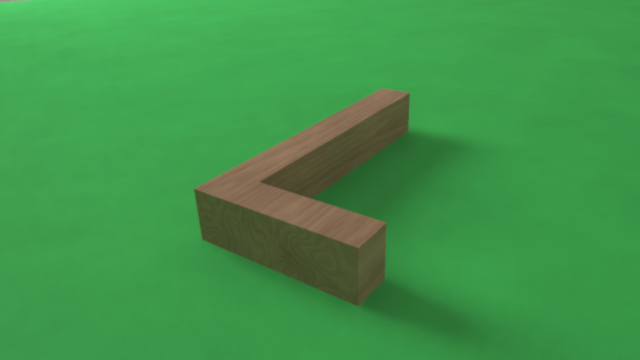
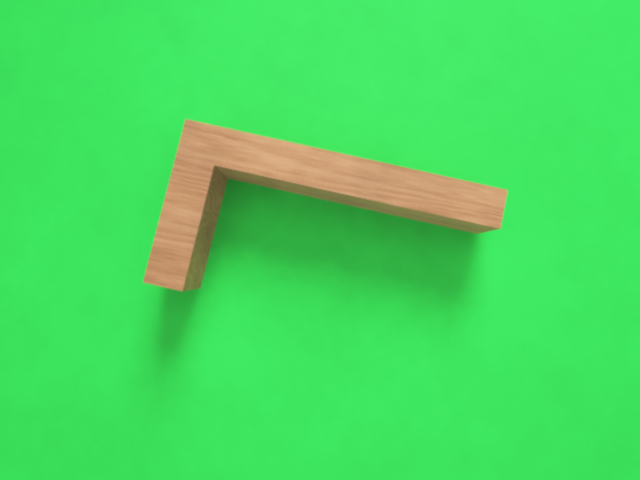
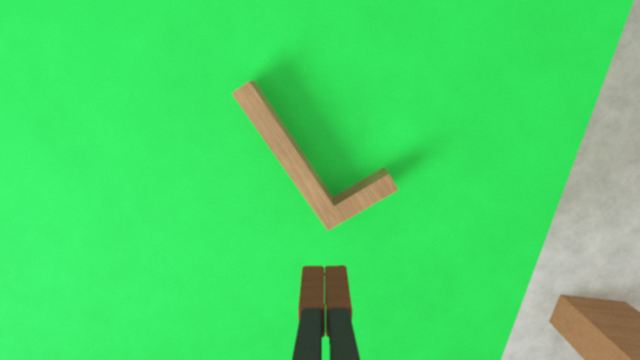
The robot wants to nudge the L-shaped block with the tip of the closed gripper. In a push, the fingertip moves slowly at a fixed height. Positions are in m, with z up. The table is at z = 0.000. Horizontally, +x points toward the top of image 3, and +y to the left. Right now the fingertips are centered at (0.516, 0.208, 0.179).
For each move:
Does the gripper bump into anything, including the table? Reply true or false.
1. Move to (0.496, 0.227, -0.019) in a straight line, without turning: true
